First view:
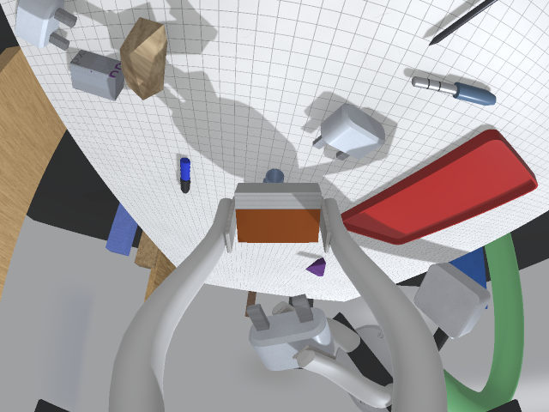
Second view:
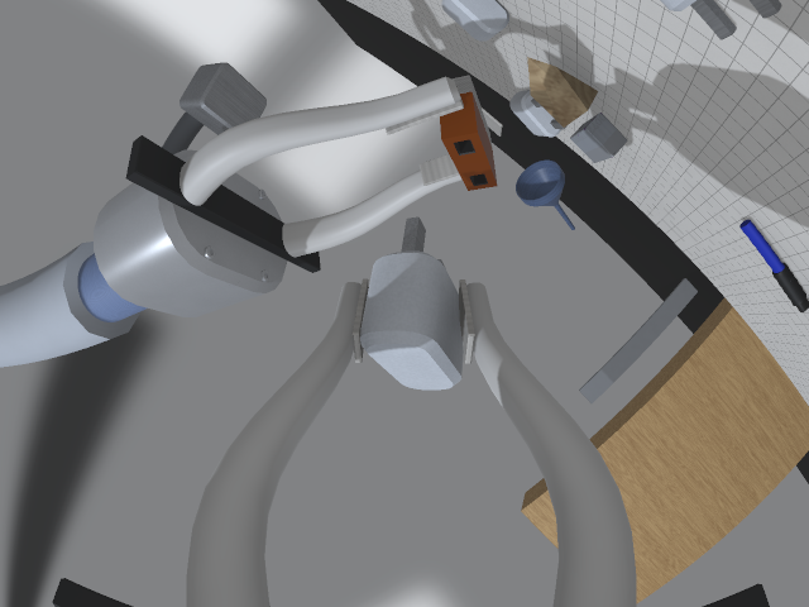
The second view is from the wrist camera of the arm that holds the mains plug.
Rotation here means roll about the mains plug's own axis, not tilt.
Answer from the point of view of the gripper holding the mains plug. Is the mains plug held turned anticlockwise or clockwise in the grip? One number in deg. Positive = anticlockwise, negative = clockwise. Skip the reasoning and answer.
+20
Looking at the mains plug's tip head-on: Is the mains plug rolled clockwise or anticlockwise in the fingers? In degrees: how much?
Clockwise, 20°
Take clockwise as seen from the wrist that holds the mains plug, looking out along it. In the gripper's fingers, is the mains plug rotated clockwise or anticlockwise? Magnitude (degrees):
Anticlockwise, 20°
